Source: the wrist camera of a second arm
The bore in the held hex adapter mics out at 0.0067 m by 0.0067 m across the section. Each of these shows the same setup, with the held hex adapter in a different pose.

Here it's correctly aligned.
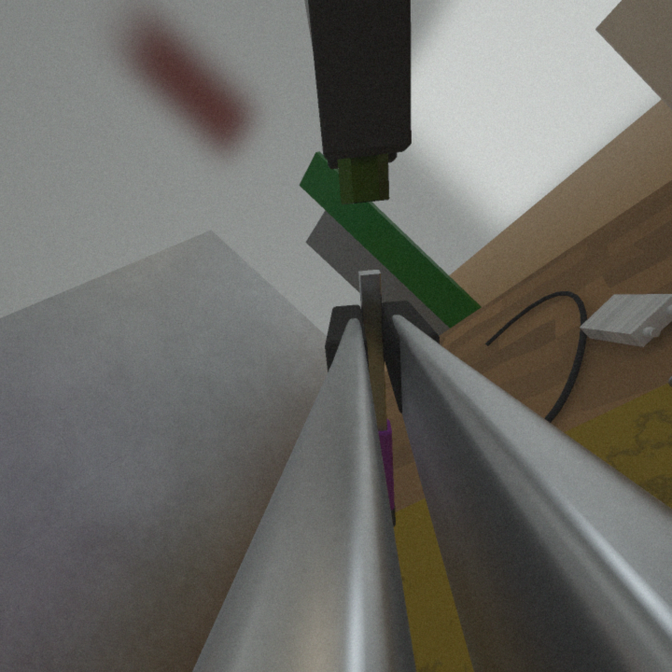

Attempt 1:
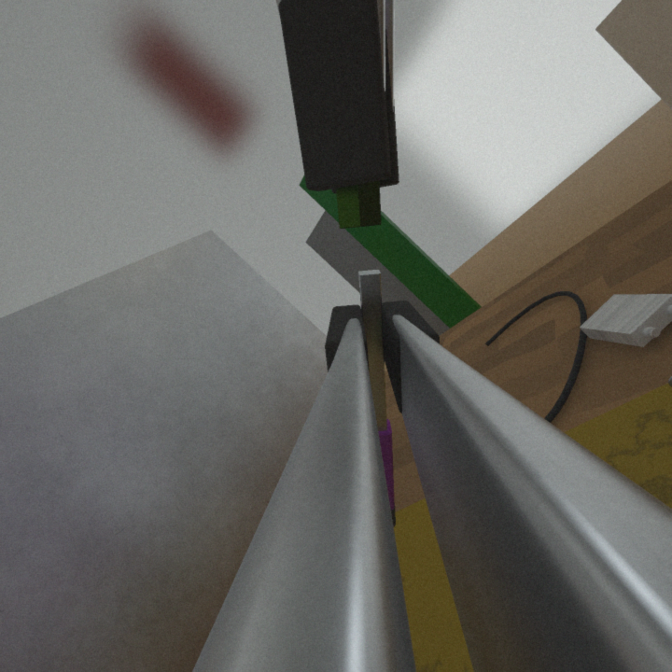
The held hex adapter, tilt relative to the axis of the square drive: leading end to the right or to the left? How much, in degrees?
0.0°
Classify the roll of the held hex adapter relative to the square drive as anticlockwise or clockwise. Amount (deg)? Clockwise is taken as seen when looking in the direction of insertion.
31.8° clockwise
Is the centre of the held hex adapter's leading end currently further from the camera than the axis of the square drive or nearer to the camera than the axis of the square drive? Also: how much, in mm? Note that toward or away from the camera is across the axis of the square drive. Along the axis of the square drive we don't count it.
0.0 mm
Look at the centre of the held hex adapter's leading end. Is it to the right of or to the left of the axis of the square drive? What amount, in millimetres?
1.8 mm left
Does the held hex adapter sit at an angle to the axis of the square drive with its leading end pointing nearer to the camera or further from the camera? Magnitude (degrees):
3.3° nearer
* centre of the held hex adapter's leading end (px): (360, 226)
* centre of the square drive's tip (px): (369, 272)
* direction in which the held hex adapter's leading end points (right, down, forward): [0.09, 0.94, 0.33]

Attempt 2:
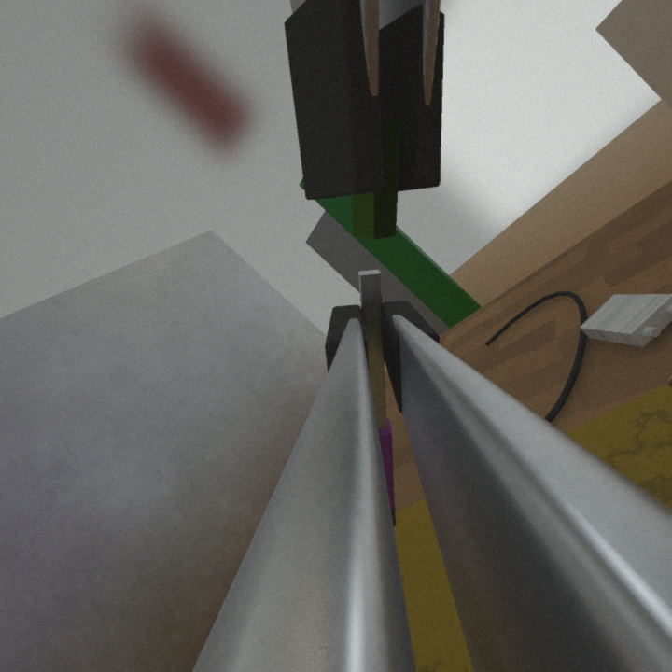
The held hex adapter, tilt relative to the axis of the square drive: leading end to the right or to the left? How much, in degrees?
3.2° left
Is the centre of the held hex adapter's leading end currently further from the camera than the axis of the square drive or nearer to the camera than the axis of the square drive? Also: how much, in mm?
2.2 mm nearer
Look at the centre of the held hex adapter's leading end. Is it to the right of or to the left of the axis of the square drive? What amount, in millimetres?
2.1 mm right
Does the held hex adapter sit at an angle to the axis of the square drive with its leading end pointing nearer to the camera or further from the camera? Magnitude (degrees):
9.4° further
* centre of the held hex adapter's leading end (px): (374, 233)
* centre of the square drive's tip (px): (369, 272)
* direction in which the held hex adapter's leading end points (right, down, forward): [0.06, 0.85, 0.53]

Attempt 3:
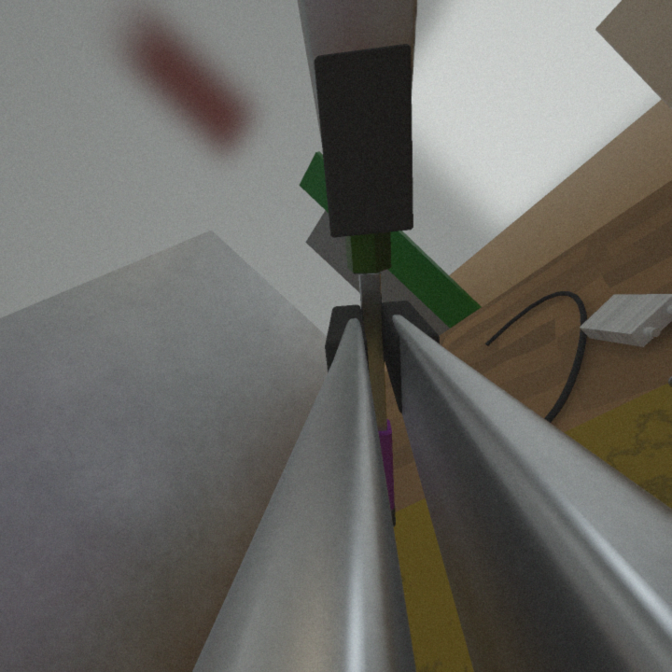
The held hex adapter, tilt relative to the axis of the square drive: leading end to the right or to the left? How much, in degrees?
0.2° left
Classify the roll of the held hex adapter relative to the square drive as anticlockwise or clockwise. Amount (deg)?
16.7° clockwise
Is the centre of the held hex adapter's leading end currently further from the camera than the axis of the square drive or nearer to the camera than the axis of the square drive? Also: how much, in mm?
0.0 mm
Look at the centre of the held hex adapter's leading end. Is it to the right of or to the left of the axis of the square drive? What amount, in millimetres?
0.0 mm
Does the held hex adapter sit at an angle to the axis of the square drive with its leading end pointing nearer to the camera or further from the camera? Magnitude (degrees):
3.8° further
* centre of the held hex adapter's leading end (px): (369, 268)
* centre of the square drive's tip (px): (369, 272)
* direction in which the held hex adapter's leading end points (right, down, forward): [0.10, 0.89, 0.44]

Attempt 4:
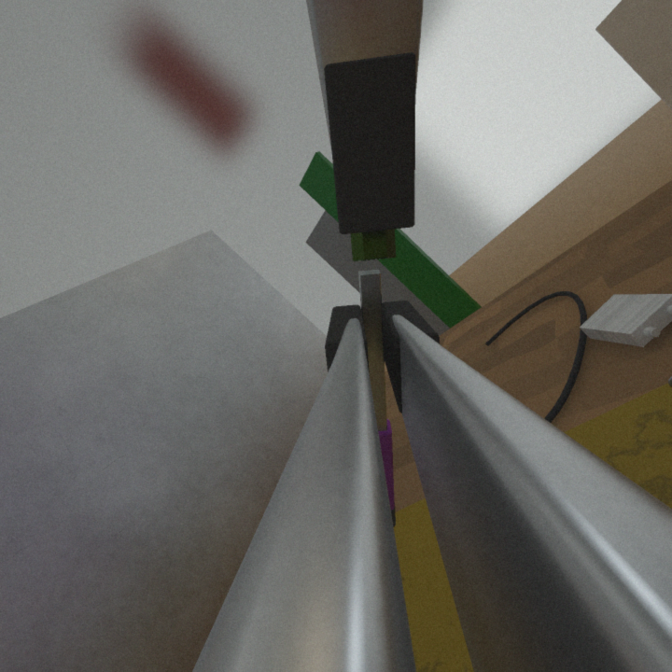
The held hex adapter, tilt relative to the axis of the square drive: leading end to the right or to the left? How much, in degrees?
1.0° right
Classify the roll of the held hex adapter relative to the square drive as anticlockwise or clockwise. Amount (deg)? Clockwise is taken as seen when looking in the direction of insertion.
0.0°
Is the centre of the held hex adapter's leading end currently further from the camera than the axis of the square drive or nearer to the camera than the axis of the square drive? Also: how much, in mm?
4.1 mm further
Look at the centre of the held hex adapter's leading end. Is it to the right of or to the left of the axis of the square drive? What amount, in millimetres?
1.8 mm right
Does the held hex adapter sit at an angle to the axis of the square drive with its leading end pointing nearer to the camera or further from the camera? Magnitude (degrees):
10.1° nearer
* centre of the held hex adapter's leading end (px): (374, 259)
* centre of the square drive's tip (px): (369, 272)
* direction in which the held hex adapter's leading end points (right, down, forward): [0.10, 0.97, 0.21]

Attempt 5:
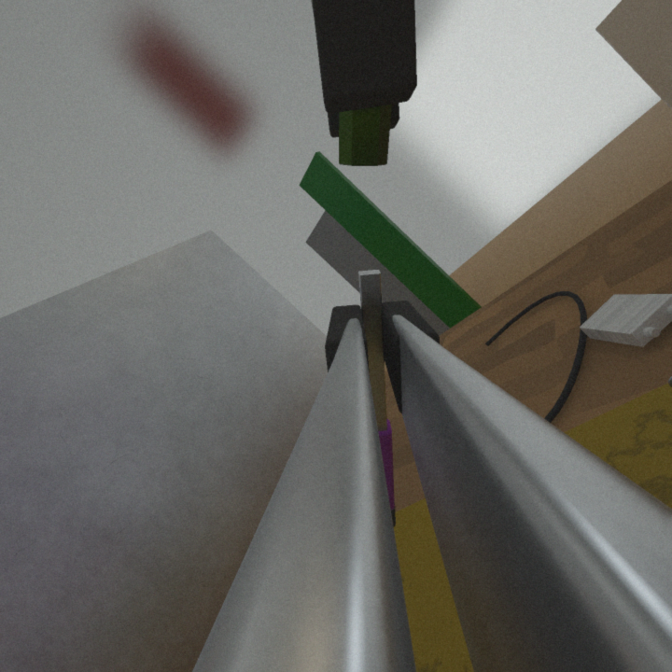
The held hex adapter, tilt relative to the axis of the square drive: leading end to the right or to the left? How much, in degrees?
6.5° left
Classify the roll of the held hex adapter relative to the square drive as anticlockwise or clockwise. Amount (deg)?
0.0°
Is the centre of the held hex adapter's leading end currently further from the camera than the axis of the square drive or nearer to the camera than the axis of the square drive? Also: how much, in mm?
3.7 mm further
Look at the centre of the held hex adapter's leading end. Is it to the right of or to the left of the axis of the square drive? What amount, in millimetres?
0.1 mm left
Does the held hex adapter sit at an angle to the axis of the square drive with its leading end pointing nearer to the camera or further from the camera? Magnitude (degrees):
8.8° further
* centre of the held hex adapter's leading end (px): (362, 164)
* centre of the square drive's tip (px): (369, 272)
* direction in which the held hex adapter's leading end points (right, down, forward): [0.00, 0.85, 0.53]

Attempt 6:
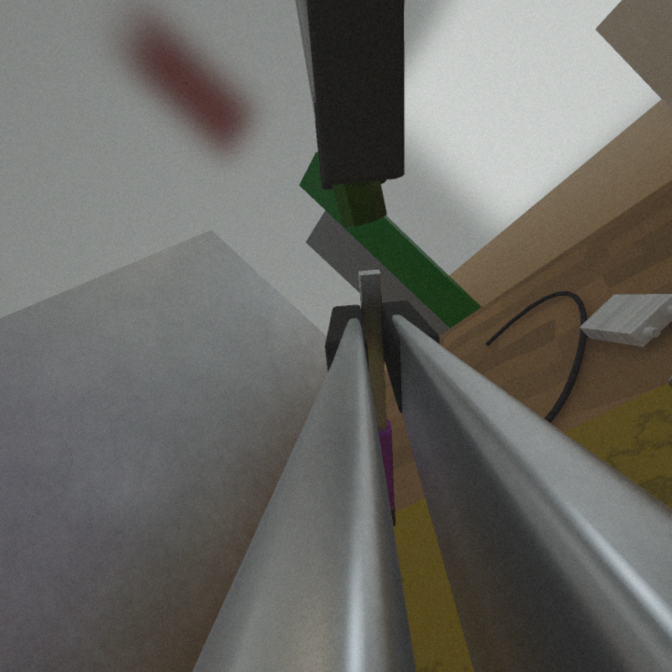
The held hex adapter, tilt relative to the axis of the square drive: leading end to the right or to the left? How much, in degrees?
10.4° right
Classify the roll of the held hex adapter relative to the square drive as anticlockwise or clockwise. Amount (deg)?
0.6° clockwise
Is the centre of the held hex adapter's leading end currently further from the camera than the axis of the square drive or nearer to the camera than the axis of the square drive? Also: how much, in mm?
4.5 mm further
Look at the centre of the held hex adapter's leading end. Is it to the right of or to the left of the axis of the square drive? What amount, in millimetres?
0.3 mm left
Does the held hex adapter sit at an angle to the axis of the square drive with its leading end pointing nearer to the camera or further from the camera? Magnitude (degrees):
2.9° further
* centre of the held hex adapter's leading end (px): (365, 221)
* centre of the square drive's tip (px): (369, 272)
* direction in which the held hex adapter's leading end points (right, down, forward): [0.28, 0.87, 0.40]
